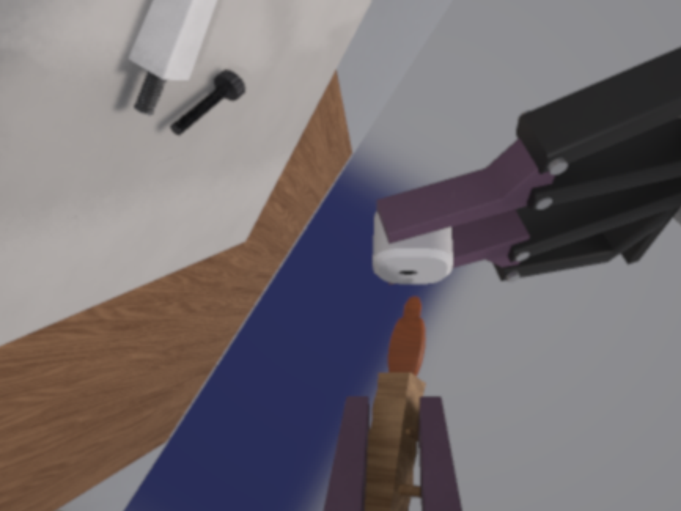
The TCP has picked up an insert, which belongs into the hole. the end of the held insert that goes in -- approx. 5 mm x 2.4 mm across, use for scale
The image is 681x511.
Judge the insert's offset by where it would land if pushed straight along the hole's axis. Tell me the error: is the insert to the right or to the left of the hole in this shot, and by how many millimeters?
To the right, 1.6 millimeters
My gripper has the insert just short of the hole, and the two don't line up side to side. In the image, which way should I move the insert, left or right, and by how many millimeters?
Left, 1.6 mm
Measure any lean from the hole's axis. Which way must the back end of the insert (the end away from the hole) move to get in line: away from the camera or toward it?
Toward it
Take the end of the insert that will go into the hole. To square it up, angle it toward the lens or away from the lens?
Away from the lens
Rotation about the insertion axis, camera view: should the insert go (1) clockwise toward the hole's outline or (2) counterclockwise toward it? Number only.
1
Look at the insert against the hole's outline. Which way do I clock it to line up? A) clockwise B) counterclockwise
A
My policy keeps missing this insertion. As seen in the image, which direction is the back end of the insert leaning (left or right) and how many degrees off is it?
Left, 9 degrees
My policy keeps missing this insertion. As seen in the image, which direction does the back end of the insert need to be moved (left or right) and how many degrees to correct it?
Right, 9 degrees
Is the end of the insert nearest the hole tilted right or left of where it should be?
right
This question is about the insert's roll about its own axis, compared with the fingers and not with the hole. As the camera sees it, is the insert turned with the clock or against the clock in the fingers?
against
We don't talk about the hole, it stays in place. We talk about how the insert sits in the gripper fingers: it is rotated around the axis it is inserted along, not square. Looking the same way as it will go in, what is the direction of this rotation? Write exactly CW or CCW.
CCW
